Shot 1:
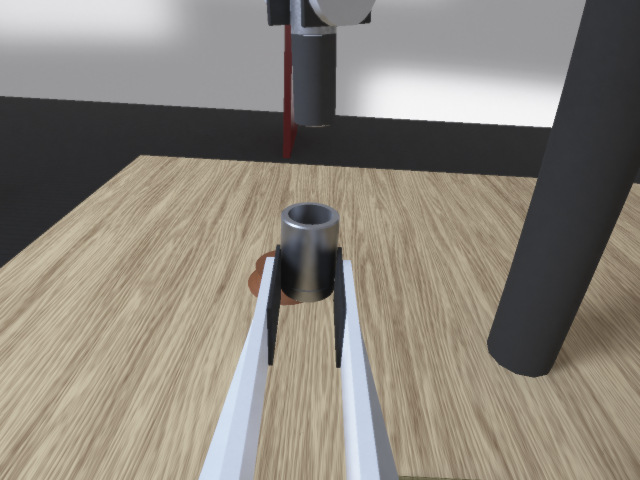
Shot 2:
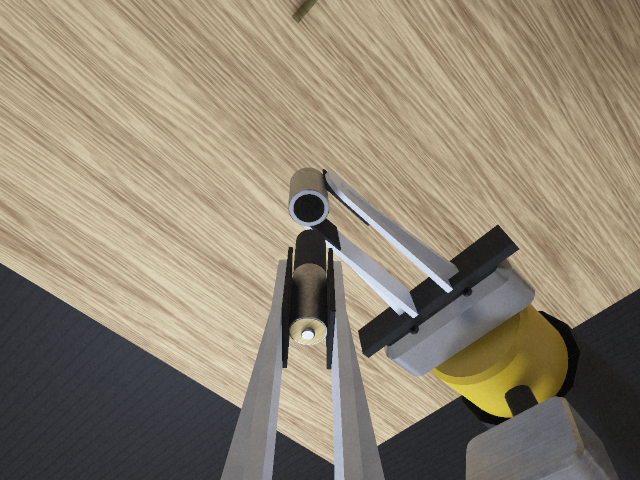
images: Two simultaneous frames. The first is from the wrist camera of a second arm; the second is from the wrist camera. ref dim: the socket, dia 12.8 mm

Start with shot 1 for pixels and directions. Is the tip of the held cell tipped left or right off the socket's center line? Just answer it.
right
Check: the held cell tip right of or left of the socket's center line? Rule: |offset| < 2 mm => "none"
none
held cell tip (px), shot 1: (314,122)
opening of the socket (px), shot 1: (310,214)
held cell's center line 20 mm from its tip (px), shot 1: (313,35)
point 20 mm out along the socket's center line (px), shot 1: (313,146)
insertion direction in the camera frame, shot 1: [-0.04, 0.87, 0.49]
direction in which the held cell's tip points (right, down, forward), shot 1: [0.01, 0.87, 0.49]
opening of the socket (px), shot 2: (308,208)
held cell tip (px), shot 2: (310,241)
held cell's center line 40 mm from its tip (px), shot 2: (308,321)
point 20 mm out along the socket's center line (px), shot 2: (309,232)
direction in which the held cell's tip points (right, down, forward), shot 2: [0.01, -0.52, 0.85]
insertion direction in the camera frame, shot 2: [-0.03, -0.49, 0.87]
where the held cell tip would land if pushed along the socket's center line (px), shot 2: (309,208)
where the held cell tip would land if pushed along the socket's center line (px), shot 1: (310,214)
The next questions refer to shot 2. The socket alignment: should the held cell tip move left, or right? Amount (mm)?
left, 0.3 mm
